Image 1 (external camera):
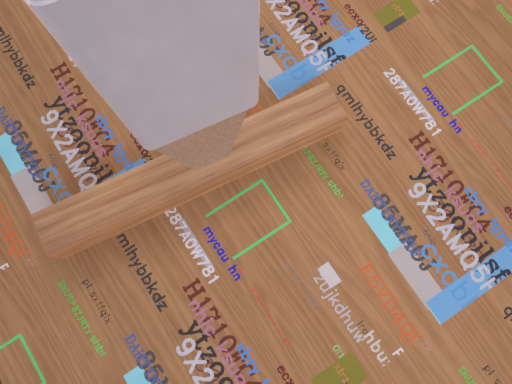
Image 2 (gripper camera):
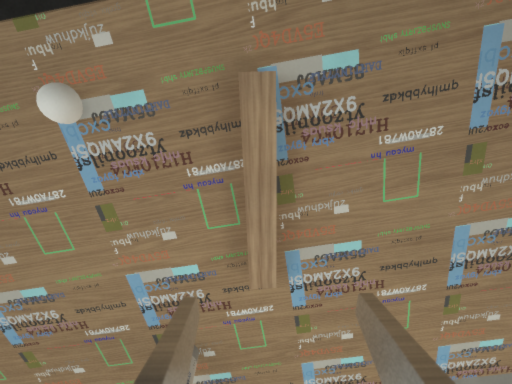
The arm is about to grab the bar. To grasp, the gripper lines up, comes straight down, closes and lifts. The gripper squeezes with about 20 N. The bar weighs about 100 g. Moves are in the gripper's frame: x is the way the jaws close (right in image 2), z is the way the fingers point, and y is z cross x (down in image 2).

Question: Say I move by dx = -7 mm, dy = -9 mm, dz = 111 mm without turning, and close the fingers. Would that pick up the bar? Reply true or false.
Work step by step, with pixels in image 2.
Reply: Open fingertips: (216, 202) and (301, 200)
Their height above the table: 34 mm
Way in: clear.
Between the pads: nothing. They close 9 mm short of it.
Answer: false

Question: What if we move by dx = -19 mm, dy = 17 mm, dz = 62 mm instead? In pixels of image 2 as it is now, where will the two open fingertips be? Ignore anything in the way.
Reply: (193, 258) and (296, 256)

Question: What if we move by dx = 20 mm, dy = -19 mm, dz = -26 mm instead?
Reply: (232, 322) and (445, 317)
